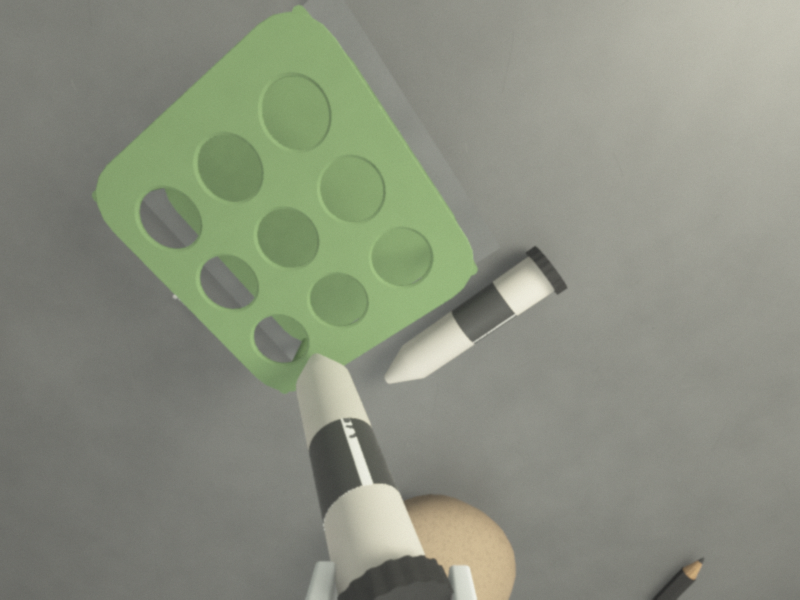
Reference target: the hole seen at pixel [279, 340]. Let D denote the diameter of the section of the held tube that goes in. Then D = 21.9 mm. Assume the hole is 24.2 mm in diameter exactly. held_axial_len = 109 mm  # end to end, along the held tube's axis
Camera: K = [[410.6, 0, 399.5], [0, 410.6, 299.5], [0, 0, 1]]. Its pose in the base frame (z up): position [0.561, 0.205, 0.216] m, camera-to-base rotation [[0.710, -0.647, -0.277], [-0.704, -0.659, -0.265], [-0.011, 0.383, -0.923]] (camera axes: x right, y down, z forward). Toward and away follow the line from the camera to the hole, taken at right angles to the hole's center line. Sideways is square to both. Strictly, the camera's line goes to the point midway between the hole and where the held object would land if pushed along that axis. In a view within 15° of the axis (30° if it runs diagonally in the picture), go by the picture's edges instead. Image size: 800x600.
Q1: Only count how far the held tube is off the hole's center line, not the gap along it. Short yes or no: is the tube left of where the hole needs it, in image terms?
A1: No
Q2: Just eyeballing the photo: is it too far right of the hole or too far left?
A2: It's too far right.
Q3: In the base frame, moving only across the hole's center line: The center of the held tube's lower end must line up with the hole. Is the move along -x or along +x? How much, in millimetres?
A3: -x, 6.5 mm
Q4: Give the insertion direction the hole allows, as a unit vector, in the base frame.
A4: [0.00, 0.00, -1.00]
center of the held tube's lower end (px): [315, 358]
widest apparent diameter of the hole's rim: 56 px
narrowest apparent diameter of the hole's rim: 47 px
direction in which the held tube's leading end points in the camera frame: [-0.34, -0.40, 0.85]
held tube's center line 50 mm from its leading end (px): [339, 436]
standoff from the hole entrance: 3.4 mm
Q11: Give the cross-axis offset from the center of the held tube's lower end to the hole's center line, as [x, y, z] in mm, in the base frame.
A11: [-6.5, 16.3, 0.0]
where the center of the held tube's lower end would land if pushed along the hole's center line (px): [317, 354]
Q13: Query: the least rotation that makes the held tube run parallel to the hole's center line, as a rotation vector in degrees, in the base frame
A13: [-16, -13, 0]
